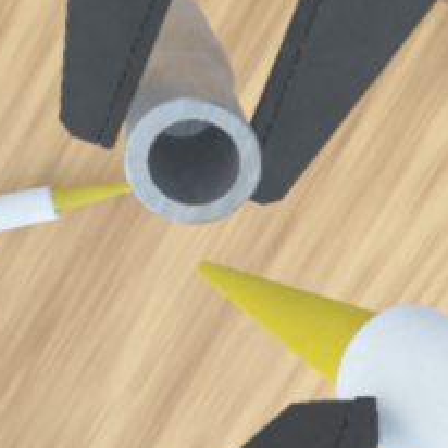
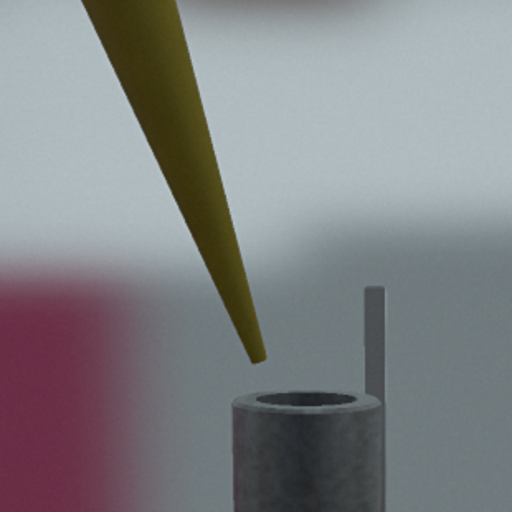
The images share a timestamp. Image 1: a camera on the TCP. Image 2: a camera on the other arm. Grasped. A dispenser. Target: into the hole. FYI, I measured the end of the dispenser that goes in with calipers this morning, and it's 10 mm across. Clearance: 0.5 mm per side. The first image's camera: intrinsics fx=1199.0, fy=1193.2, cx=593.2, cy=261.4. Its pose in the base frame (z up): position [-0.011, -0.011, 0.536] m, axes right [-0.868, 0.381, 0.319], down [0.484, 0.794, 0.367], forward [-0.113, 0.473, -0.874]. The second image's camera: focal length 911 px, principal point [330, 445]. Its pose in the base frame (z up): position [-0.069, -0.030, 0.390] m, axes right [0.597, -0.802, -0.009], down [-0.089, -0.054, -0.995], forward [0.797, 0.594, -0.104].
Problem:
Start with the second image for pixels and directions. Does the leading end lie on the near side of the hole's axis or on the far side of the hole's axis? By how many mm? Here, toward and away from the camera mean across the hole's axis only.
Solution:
Far side, 12 mm

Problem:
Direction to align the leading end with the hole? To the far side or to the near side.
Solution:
Near side

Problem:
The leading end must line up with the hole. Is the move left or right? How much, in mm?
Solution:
Right, 5 mm

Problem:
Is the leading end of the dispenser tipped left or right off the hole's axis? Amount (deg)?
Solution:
Right, 18°

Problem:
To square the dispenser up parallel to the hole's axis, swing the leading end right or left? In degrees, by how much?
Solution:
Left, 18°

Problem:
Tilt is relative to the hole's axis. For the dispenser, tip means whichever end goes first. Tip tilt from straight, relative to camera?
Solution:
10° away from the camera.

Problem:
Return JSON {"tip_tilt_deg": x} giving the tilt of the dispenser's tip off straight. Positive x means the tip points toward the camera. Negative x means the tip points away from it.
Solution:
{"tip_tilt_deg": -10}
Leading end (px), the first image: [205, 268]
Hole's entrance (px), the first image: [194, 162]
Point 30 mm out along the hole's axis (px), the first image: [209, 225]
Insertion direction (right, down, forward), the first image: [-0.35, -0.29, 0.89]
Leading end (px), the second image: [259, 360]
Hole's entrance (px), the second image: [306, 398]
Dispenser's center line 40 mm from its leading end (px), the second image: [133, 9]
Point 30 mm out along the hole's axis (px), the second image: [306, 107]
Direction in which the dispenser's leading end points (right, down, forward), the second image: [0.30, 0.89, 0.35]
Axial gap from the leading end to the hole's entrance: 3 mm
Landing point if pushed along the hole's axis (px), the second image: [259, 385]
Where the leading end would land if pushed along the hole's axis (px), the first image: [203, 261]
